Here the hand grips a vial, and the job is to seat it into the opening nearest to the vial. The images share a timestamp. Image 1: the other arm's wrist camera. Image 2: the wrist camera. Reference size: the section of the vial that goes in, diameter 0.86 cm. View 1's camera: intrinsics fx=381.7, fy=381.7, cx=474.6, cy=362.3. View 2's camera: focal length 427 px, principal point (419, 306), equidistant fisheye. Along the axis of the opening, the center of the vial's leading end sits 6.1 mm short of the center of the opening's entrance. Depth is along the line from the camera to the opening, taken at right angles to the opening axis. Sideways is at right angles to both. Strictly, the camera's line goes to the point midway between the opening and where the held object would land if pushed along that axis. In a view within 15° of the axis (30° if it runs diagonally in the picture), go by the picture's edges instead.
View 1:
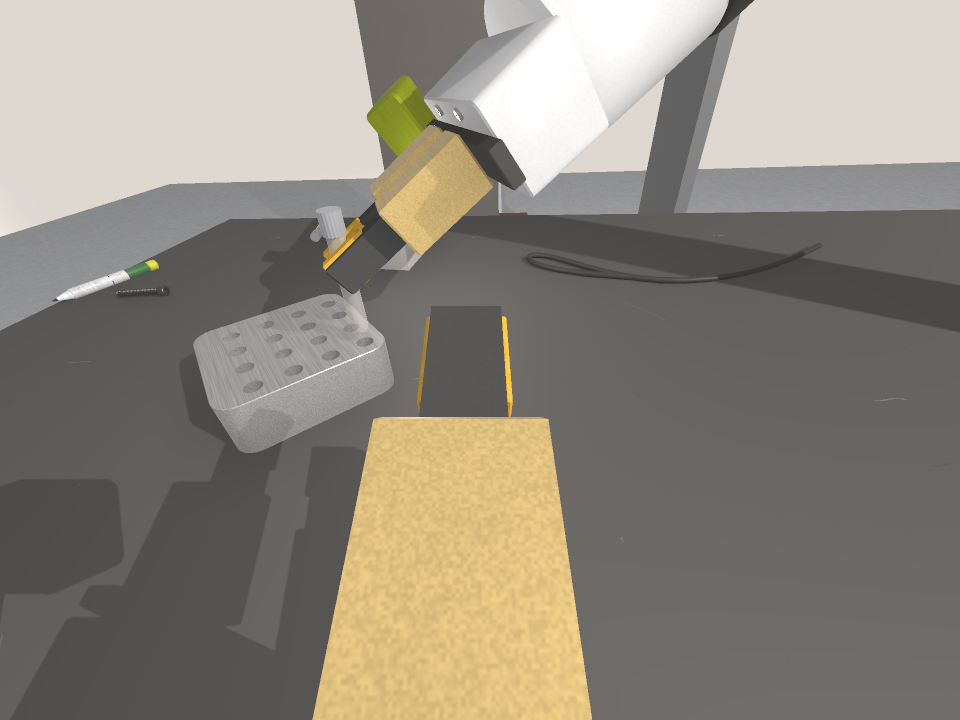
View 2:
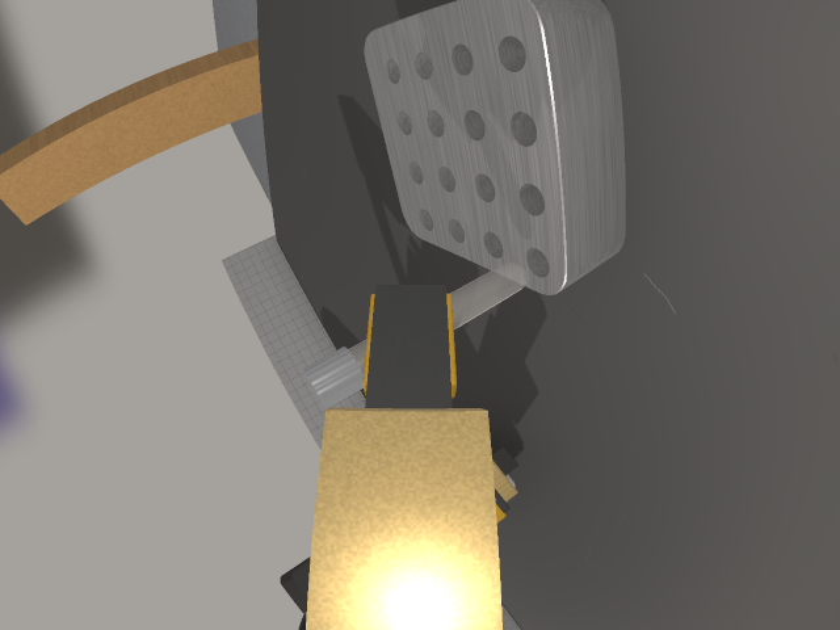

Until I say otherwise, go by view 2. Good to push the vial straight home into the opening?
Yes. It's lined up and straight, so push it straight in.
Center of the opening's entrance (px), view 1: (364, 341)
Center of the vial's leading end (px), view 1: (362, 332)
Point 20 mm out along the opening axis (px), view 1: (356, 310)
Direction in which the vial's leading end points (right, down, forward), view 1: [0.05, 0.79, 0.61]
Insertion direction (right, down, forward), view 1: [0.05, 0.80, 0.60]
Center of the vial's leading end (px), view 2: (522, 270)
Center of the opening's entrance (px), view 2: (537, 262)
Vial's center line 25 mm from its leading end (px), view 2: (452, 311)
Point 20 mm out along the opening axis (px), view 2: (486, 292)
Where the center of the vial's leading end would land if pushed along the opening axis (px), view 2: (537, 262)
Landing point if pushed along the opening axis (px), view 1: (364, 341)
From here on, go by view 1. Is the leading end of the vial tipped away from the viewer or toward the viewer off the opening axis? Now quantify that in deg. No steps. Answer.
1° away
